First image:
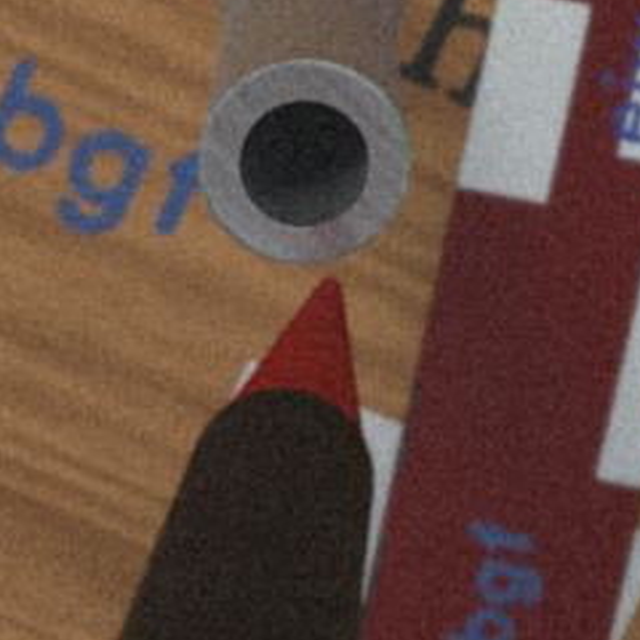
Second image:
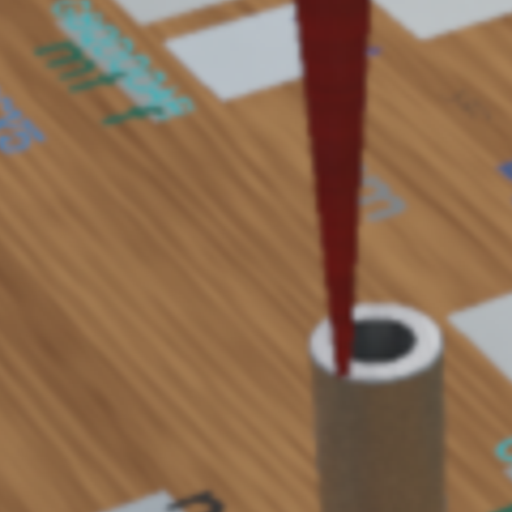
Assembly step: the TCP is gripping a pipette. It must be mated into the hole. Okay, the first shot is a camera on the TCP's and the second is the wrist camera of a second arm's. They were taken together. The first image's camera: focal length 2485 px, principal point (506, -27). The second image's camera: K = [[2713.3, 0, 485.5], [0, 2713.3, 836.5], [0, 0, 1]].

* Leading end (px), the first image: (330, 288)
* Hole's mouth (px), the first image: (304, 163)
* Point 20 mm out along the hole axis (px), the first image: (301, 234)
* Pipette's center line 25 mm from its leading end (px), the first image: (311, 360)
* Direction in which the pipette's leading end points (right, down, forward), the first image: [-0.02, -0.07, 1.00]
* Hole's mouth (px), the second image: (376, 340)
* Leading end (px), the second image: (343, 373)
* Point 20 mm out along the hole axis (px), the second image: (369, 199)
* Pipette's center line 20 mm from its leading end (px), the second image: (338, 220)
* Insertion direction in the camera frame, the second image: [0.01, 0.71, 0.71]
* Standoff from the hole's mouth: 1.6 mm
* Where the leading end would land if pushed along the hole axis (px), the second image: (343, 384)
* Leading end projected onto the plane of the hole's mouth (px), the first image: (330, 282)
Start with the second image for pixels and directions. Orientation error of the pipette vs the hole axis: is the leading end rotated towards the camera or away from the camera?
Towards
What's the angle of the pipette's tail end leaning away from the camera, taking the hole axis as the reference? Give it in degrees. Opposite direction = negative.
6
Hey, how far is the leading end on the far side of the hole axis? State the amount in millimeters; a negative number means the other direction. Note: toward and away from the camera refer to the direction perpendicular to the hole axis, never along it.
-8.9
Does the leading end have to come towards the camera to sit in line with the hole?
No
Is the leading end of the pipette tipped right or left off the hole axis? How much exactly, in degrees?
1° left
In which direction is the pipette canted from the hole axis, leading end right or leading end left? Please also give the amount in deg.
1° left
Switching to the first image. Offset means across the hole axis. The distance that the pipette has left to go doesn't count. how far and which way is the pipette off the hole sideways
2.2 mm right
